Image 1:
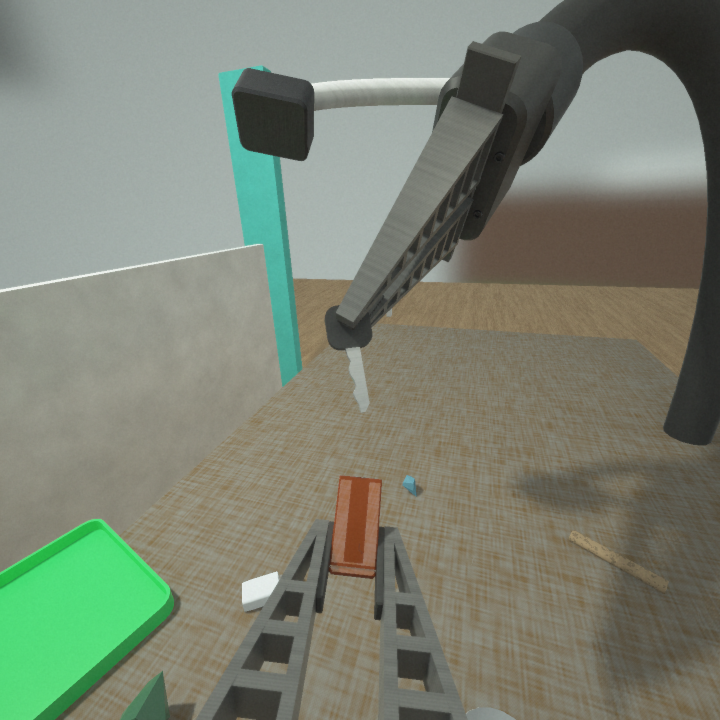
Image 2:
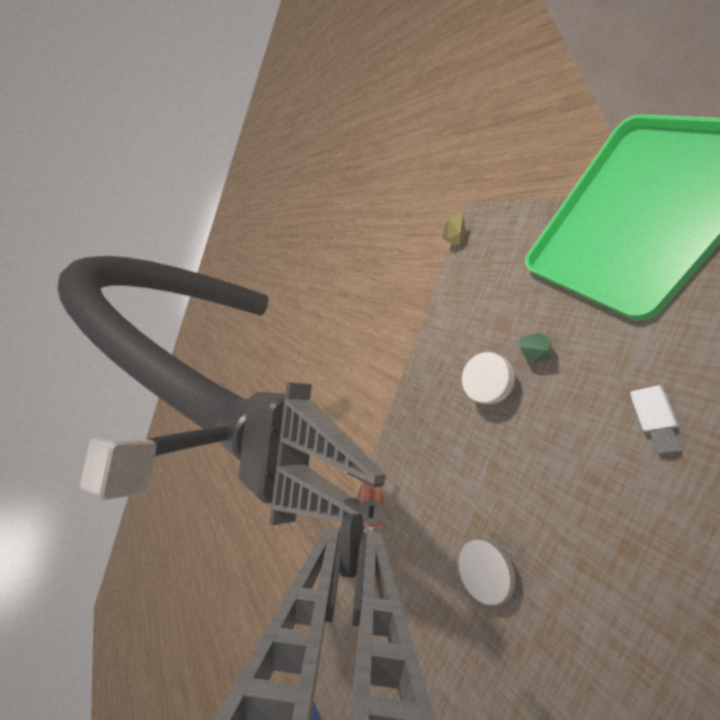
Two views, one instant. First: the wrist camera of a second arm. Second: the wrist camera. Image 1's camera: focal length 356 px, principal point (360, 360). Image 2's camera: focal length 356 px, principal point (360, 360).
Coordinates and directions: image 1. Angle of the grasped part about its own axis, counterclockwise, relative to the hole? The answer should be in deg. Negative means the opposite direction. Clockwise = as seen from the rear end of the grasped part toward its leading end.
8
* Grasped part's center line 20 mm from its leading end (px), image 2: (363, 537)
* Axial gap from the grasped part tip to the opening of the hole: 25.8 mm
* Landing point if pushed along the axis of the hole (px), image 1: (356, 479)
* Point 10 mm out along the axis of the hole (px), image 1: (363, 451)
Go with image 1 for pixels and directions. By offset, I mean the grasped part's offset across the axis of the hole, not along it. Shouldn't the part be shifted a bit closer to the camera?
Yes
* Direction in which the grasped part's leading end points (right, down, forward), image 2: [0.25, 0.32, 0.91]
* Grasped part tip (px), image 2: (374, 531)
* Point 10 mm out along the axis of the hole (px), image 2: (371, 519)
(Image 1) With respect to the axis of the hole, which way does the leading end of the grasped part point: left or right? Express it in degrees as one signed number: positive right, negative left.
15
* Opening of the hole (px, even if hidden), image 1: (360, 479)
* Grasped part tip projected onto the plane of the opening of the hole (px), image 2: (374, 509)
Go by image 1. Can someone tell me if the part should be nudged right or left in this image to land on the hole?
It should be nudged right.
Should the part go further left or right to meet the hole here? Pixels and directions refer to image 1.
right
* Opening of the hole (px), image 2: (371, 511)
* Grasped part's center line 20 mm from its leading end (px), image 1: (354, 363)
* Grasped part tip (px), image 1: (362, 412)
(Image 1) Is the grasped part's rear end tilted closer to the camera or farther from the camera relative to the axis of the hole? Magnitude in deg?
15° closer
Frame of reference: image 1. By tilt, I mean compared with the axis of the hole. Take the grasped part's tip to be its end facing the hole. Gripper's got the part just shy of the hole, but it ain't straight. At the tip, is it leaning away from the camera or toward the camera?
Away
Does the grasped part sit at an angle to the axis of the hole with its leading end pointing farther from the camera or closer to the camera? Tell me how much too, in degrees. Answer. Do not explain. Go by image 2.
17° farther
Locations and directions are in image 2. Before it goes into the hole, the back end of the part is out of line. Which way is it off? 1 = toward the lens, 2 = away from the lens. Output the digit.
1
